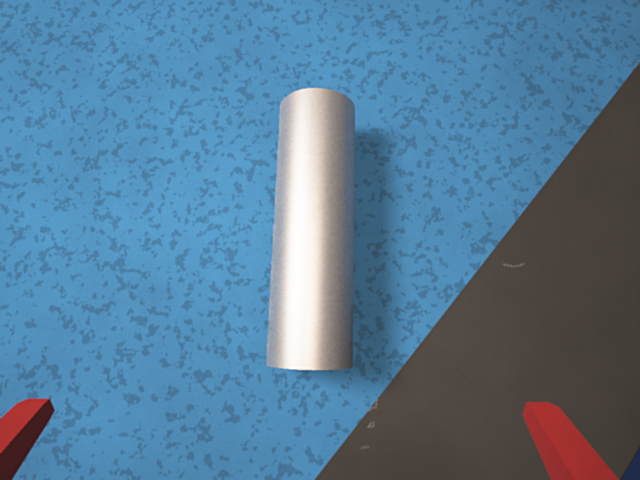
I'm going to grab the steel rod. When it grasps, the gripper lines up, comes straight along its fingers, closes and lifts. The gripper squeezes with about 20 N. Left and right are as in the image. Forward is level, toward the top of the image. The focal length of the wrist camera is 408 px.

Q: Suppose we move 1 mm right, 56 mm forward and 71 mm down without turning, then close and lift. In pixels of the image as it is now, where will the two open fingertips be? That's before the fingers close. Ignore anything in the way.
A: (183, 236) and (433, 236)

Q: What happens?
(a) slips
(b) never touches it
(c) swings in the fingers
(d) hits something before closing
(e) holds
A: a

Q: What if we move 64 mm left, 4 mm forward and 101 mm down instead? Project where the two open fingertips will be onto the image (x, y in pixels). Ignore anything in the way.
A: (60, 358) and (284, 359)

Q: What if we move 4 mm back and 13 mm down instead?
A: (84, 411) and (501, 415)
